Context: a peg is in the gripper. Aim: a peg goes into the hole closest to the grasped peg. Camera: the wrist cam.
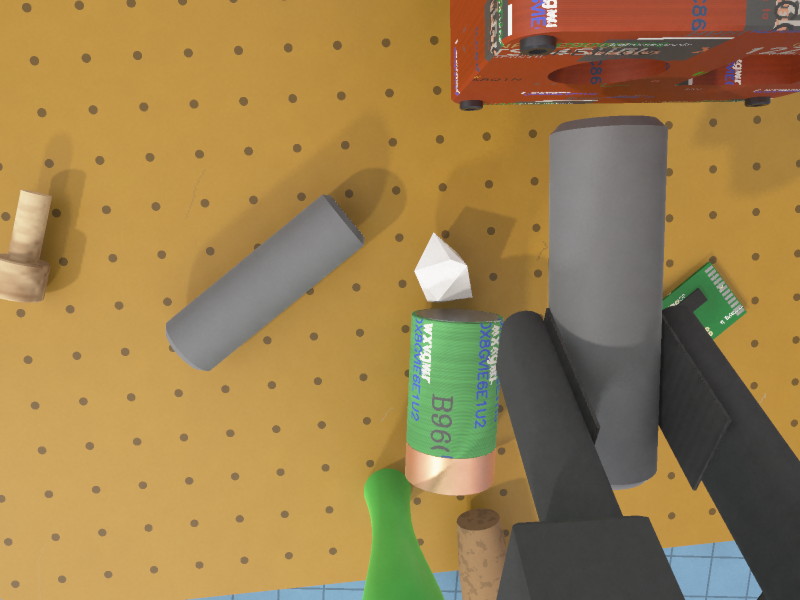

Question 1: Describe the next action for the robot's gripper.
It's lined up and straight, so slide it straight in.

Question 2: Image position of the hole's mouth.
(607, 72)

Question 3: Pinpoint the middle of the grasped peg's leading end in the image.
(607, 122)

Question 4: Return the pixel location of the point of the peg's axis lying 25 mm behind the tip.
(605, 244)

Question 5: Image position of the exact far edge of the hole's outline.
(607, 83)

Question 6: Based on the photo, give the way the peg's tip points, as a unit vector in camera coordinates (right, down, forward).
[-0.03, -0.99, -0.14]

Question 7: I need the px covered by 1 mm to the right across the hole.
5.2

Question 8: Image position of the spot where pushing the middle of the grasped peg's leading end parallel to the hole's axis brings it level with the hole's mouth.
(608, 72)
